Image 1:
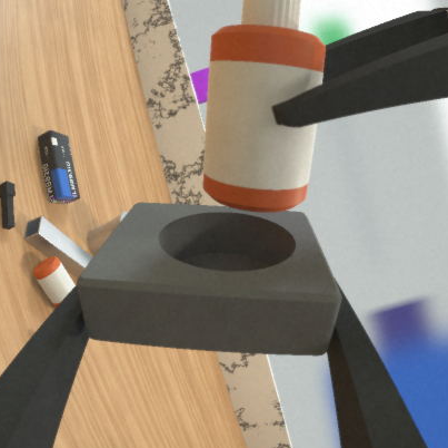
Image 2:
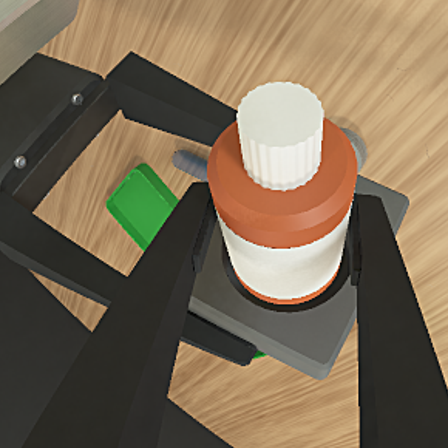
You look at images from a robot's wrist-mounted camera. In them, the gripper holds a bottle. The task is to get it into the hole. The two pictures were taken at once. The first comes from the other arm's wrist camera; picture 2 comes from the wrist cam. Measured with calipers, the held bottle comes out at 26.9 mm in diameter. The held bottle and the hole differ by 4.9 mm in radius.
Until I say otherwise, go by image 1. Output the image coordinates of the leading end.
[253, 196]
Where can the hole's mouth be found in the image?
[227, 236]
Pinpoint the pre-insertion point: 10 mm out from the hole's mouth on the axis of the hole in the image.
[229, 200]
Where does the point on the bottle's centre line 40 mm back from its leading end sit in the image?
[268, 40]
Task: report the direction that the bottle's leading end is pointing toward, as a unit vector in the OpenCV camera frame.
[-0.07, 0.86, 0.51]
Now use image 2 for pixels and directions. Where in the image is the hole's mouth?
[287, 248]
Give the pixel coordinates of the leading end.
[286, 255]
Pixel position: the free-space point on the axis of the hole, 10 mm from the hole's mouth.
[288, 232]
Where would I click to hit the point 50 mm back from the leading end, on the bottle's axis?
[280, 128]
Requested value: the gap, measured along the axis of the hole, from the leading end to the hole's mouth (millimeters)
11 mm
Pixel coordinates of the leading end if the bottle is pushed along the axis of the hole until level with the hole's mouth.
[286, 272]
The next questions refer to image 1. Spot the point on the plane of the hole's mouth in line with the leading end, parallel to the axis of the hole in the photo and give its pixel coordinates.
[250, 233]
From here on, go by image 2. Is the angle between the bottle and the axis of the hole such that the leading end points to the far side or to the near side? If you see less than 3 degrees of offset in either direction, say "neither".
neither
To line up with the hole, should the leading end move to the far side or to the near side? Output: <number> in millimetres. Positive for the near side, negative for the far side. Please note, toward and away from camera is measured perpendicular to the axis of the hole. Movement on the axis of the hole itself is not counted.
-7
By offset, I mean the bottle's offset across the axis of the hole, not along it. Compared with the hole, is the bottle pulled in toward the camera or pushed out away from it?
Pulled in
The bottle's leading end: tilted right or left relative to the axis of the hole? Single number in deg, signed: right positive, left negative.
1
